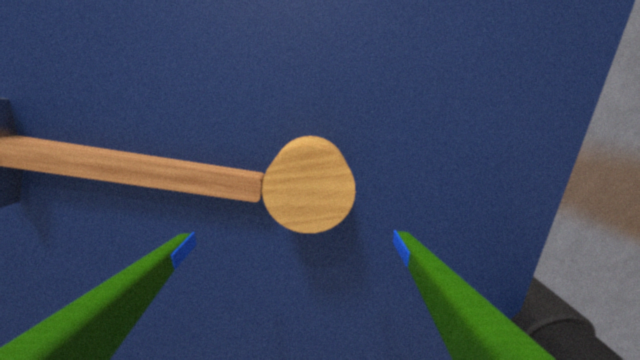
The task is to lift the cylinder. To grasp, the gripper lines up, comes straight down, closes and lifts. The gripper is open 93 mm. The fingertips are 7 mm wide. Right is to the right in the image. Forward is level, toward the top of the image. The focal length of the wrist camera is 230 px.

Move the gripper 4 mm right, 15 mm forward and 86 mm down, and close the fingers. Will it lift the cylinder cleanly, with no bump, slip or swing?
Yes
